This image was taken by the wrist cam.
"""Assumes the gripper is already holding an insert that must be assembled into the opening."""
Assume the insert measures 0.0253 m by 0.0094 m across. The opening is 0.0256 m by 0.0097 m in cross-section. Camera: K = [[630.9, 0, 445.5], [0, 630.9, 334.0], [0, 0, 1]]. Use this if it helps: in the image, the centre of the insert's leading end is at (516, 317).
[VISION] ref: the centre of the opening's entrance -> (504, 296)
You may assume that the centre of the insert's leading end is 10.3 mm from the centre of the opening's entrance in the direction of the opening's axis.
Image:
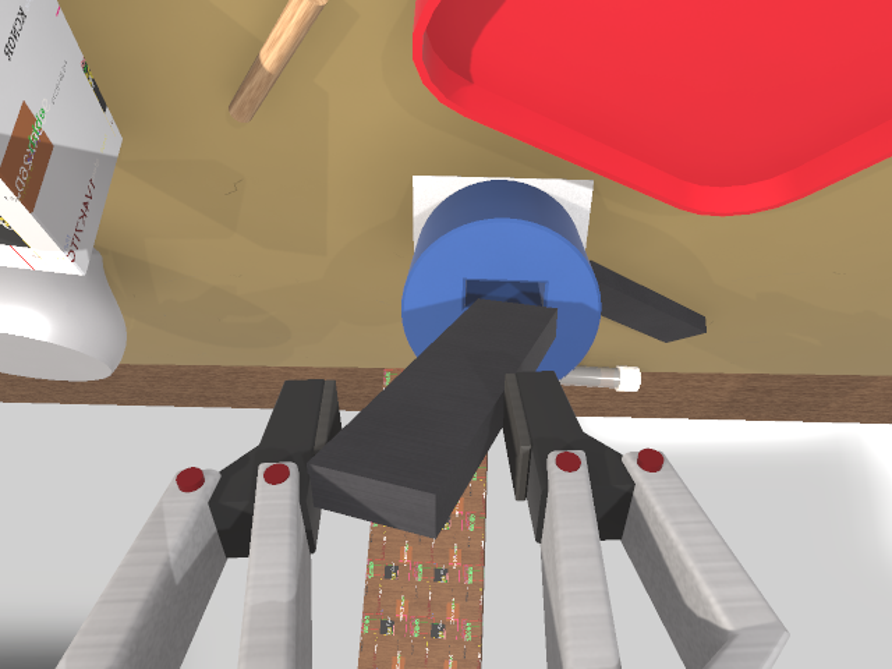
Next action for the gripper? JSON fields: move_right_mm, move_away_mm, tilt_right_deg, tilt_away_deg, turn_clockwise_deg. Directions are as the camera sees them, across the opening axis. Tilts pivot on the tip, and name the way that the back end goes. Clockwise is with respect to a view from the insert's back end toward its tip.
{"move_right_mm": -3.3, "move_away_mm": -2.9, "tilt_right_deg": 17, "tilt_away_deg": 7, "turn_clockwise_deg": 2}
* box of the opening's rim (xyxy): [464, 281, 545, 311]
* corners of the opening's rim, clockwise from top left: (465, 281), (545, 283), (543, 311), (464, 308)
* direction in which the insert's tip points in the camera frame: [0.36, -0.36, 0.86]
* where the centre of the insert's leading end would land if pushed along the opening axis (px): (515, 303)
